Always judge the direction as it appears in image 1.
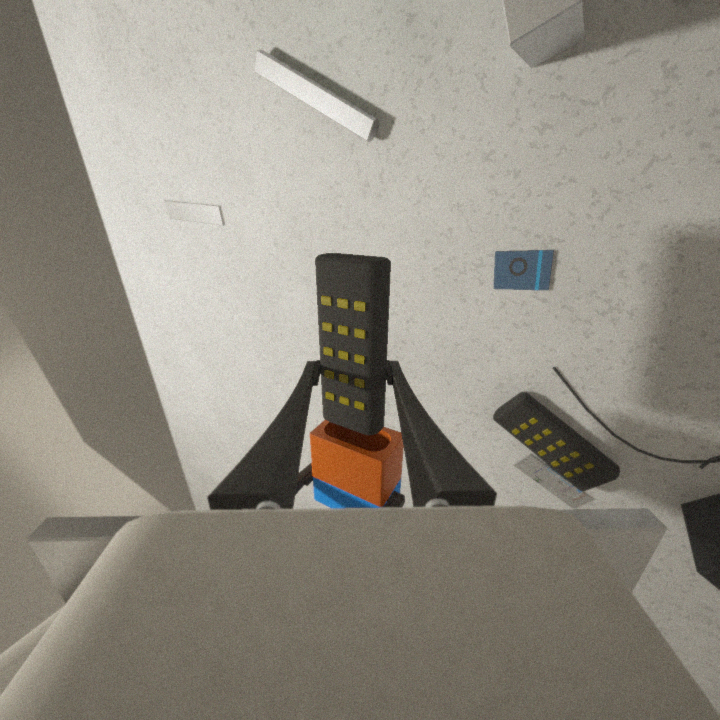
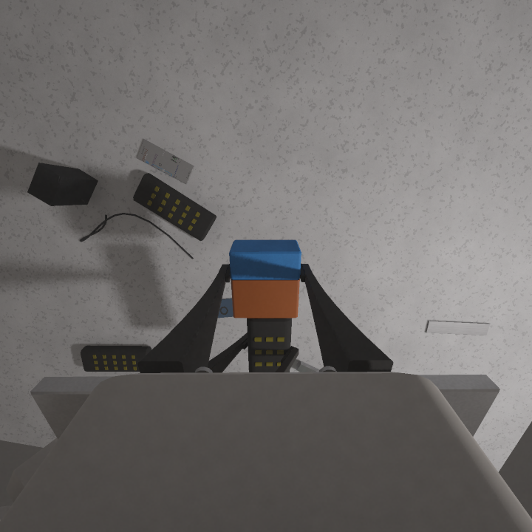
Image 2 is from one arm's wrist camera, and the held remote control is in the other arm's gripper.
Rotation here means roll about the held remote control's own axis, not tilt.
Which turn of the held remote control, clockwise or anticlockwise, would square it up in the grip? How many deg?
Anticlockwise, 31.0°
